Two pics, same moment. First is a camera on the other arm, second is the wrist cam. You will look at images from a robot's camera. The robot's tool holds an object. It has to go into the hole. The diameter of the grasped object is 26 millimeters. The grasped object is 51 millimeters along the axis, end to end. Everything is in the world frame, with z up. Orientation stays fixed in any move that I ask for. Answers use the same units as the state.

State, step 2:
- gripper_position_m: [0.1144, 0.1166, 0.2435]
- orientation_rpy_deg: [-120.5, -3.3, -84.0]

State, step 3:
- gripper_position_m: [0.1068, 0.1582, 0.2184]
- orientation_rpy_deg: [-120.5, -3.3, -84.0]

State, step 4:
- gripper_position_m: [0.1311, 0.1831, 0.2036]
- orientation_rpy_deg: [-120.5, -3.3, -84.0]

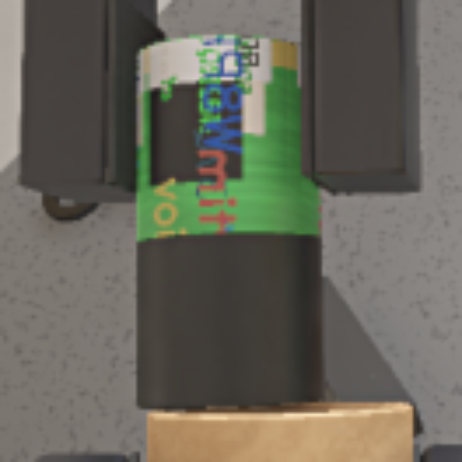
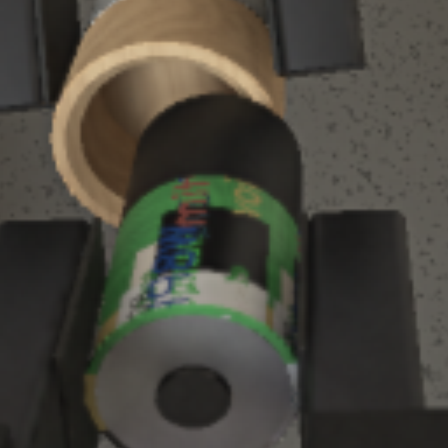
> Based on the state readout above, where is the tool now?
[0.1311, 0.1831, 0.2036]
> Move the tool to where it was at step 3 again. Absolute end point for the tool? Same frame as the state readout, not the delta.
[0.1068, 0.1582, 0.2184]
